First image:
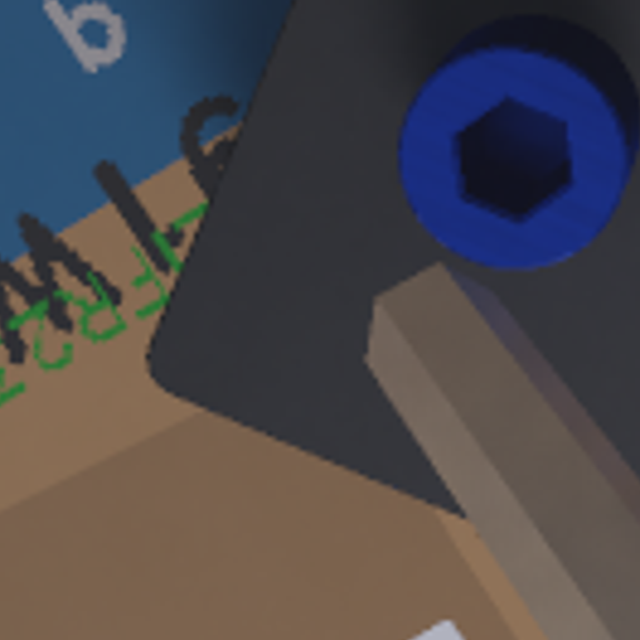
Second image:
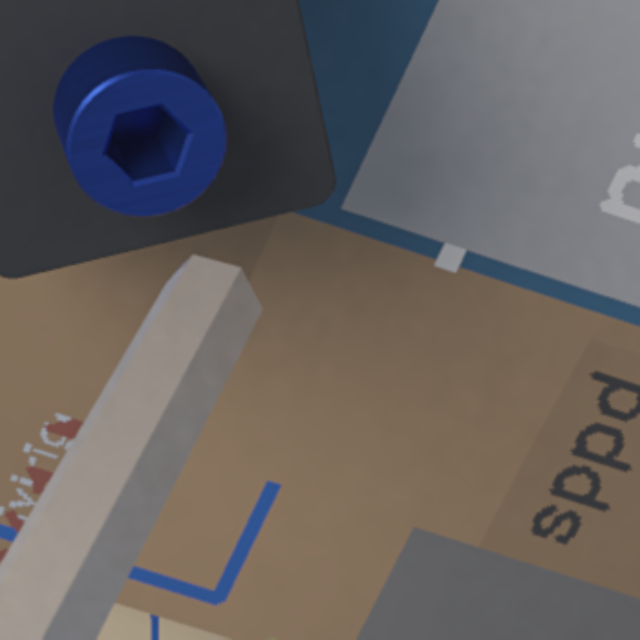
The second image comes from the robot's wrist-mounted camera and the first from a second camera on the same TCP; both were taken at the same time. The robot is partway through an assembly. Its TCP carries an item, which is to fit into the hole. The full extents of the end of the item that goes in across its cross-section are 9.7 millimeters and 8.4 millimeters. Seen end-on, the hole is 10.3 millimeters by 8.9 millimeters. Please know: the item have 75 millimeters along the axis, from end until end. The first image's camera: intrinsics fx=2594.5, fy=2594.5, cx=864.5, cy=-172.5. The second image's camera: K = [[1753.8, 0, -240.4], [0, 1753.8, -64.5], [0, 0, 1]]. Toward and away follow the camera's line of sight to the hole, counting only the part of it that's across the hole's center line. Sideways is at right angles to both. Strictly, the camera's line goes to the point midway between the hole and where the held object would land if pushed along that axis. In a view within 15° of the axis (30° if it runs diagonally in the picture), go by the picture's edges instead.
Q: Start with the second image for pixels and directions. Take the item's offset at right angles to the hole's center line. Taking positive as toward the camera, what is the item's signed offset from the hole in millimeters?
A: +0.7 mm
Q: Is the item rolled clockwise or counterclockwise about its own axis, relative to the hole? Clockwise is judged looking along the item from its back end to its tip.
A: clockwise
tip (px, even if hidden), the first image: (426,322)
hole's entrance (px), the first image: (511,159)
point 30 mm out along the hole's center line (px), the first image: (449,271)
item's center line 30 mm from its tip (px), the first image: (592,552)
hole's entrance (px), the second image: (147,145)
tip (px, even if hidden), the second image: (215,292)
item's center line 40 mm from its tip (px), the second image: (69,560)
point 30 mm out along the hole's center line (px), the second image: (200,256)
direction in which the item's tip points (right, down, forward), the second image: [0.50, -0.40, 0.77]
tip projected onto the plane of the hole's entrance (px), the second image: (143,141)
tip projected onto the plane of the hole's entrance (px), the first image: (512,168)
